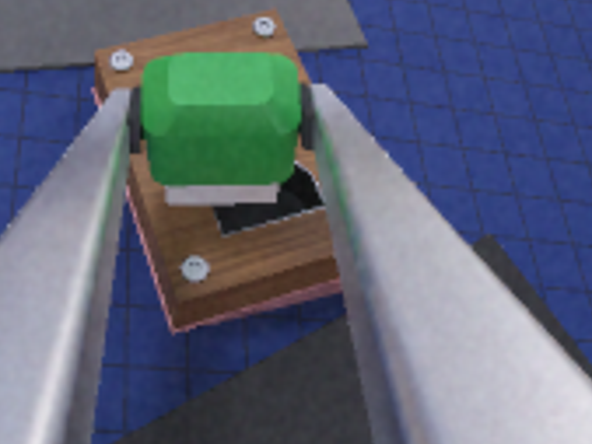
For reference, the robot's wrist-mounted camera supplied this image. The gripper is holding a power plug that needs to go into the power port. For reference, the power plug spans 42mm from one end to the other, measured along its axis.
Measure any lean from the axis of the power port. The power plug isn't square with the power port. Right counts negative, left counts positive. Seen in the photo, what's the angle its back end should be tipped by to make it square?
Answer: -5°
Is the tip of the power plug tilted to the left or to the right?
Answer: The tip is tilted to the right.
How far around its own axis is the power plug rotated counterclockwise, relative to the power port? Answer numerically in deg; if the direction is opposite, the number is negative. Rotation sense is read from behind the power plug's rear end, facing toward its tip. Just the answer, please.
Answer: -18
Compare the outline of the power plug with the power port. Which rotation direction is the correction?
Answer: Counterclockwise
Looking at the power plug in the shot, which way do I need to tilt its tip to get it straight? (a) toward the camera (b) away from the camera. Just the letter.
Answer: a
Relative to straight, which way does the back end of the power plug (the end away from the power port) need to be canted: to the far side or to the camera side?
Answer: Far side
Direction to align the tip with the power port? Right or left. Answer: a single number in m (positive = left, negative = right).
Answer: -0.0101
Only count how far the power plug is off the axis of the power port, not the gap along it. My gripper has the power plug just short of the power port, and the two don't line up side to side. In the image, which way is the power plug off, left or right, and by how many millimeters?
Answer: Left, 10.1 mm
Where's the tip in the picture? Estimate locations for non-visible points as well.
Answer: [221, 176]
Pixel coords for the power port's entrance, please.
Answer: [263, 192]
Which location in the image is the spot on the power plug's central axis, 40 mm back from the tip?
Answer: [220, 84]
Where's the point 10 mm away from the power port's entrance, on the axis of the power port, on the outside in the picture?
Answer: [269, 172]
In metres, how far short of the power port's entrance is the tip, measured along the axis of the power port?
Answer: 0.0036 m
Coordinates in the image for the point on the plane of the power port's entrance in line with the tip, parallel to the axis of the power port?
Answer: [219, 183]
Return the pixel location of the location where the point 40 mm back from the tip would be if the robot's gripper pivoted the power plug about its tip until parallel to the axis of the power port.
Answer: [240, 77]
